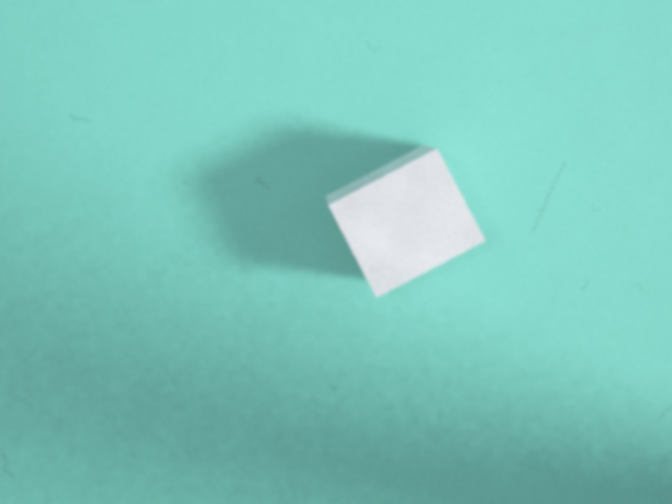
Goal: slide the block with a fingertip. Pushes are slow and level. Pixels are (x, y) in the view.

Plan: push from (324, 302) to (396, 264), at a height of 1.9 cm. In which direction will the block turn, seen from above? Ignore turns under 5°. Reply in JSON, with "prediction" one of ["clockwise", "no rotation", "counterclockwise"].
{"prediction": "counterclockwise"}
